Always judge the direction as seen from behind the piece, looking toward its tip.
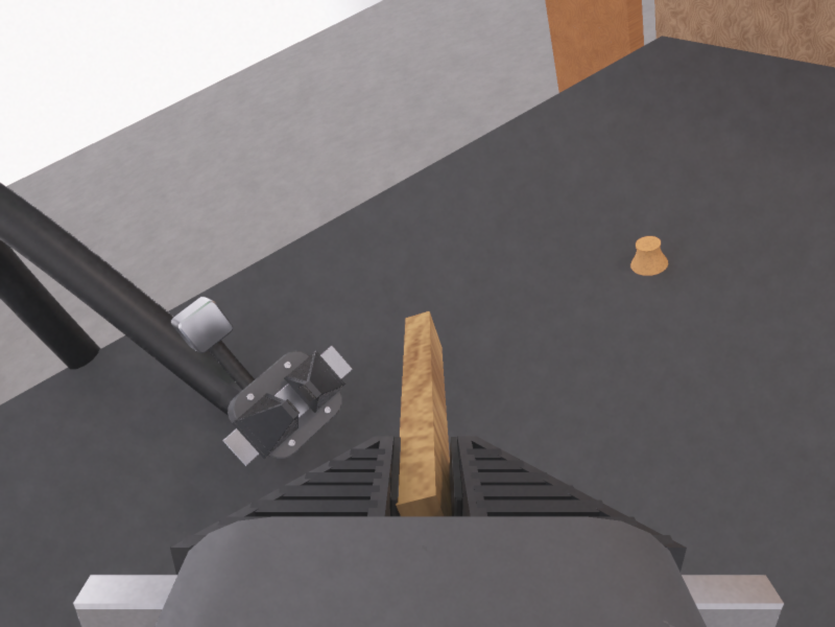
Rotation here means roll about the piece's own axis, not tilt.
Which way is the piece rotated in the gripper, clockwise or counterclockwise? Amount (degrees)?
counterclockwise, 18°
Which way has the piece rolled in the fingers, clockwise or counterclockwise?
counterclockwise
